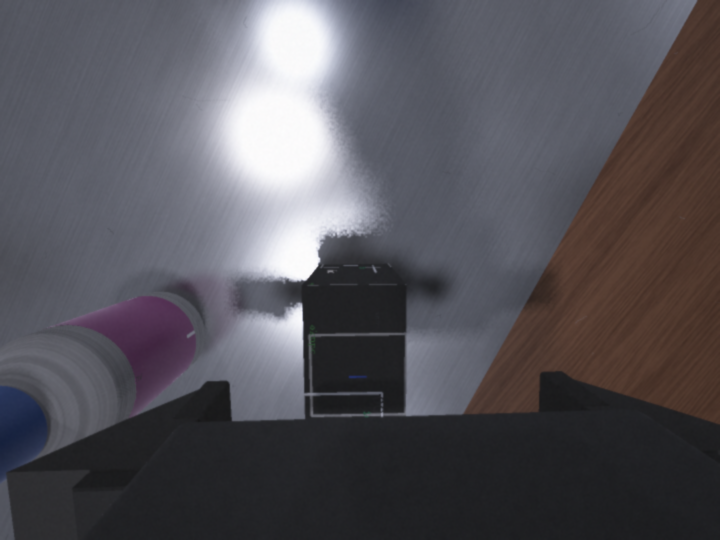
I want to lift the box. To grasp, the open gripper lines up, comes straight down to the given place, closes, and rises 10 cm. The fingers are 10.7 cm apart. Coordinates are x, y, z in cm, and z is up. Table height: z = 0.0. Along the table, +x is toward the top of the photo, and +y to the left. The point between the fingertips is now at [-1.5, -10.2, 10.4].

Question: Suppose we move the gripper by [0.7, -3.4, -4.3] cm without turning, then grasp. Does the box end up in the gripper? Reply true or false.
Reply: false

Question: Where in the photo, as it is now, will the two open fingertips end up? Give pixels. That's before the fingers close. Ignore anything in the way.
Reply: [334, 345] and [571, 339]

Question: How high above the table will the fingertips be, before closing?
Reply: 6.0 cm

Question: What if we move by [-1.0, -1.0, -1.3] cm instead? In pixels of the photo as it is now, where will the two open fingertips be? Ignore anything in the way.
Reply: [268, 412] and [547, 403]

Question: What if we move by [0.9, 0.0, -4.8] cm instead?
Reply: [260, 339] and [493, 332]

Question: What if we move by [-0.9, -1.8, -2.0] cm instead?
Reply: [293, 400] and [560, 392]

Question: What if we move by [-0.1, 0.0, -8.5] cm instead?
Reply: [276, 337] and [470, 332]

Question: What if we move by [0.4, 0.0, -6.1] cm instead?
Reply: [267, 340] and [483, 334]

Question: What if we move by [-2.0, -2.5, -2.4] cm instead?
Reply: [312, 424] and [571, 416]

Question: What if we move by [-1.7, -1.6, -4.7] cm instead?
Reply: [295, 392] and [525, 386]
